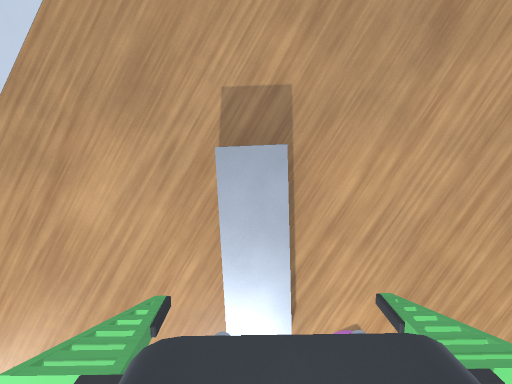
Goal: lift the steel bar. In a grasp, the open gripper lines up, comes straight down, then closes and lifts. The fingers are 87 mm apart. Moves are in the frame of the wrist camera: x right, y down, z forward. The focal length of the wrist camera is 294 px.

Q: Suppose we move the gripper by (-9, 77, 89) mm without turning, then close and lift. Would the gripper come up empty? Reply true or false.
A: true

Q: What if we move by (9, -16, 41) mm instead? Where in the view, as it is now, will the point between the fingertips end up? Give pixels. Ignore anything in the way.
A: (284, 245)

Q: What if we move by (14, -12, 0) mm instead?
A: (306, 271)

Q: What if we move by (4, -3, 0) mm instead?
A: (282, 293)

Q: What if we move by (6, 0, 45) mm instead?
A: (279, 271)
